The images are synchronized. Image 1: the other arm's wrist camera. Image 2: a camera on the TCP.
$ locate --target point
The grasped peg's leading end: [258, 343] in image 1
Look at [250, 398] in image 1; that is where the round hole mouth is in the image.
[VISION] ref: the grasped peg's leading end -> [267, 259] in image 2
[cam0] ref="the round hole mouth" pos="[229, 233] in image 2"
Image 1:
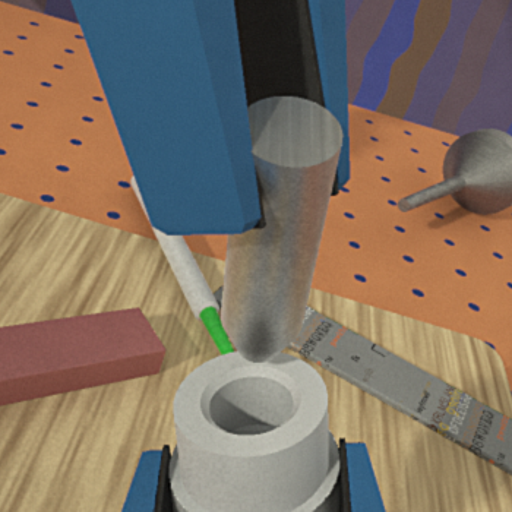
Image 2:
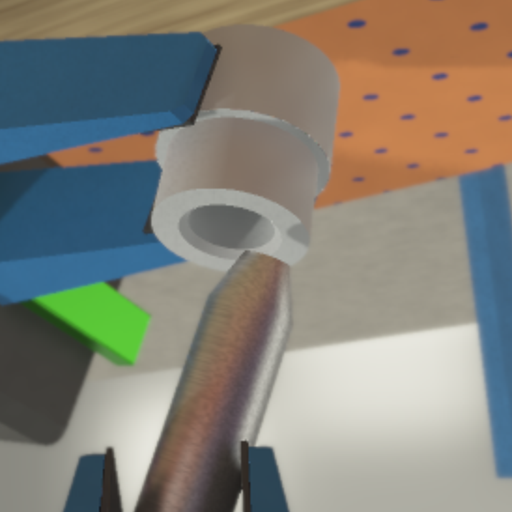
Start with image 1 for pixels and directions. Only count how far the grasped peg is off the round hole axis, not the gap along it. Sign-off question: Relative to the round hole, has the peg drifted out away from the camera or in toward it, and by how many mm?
Out away from the camera, 5 mm

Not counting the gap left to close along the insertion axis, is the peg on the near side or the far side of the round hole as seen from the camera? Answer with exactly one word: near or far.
far
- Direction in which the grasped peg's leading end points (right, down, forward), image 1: [-0.13, 0.71, 0.69]
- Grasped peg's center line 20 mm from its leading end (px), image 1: [273, 243]

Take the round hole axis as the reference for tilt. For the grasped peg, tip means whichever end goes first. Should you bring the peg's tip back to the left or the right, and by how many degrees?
The right, 7°
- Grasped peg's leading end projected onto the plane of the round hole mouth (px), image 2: [271, 228]
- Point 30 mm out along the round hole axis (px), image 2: [184, 485]
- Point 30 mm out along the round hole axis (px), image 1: [236, 184]

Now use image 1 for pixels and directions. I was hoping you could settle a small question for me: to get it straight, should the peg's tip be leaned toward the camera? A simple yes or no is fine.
Yes
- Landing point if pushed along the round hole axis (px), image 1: [259, 369]
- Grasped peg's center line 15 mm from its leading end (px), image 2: [224, 387]
